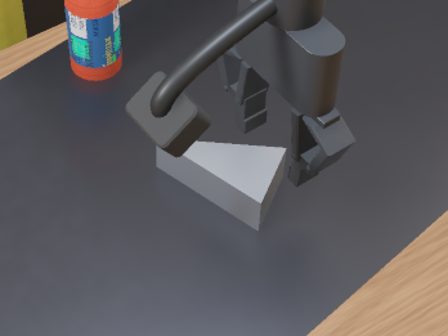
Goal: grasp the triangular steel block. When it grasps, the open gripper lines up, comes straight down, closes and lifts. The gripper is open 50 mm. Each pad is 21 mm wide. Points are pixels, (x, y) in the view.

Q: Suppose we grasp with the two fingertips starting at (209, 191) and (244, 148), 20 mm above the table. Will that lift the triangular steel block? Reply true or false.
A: true
